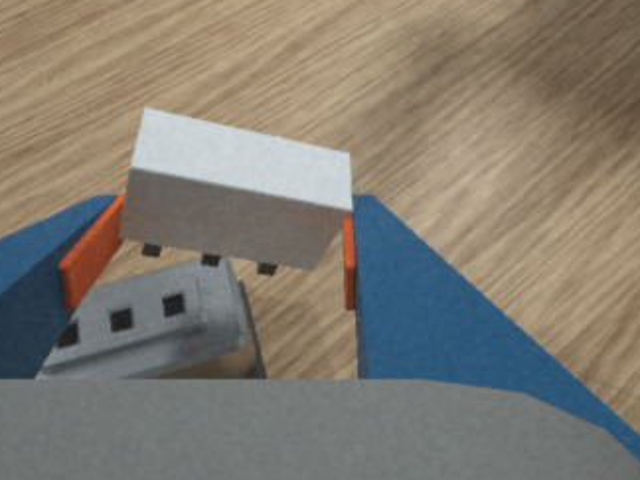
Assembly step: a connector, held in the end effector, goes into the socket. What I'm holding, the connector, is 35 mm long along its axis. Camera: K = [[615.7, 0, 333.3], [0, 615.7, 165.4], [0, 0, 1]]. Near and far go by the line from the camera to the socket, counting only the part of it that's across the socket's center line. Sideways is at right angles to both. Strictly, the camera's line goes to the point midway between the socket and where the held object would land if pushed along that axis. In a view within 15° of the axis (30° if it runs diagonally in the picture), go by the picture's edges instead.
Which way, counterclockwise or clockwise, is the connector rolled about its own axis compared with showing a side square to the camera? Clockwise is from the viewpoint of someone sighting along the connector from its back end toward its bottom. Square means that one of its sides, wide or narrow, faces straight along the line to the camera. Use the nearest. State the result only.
Counterclockwise

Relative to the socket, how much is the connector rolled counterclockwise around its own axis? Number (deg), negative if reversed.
-17

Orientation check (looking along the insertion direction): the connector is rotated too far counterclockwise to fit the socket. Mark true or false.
False

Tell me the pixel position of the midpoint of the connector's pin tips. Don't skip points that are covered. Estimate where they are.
(209, 258)

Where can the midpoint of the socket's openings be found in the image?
(119, 318)

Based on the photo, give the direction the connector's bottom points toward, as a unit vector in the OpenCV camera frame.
[-0.34, 0.59, 0.73]

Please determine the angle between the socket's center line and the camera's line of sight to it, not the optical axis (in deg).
27°

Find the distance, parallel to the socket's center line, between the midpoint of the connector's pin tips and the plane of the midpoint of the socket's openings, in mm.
16.5 mm

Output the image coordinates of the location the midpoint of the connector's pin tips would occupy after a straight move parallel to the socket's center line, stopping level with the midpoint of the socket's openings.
(221, 289)

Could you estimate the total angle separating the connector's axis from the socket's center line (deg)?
21°
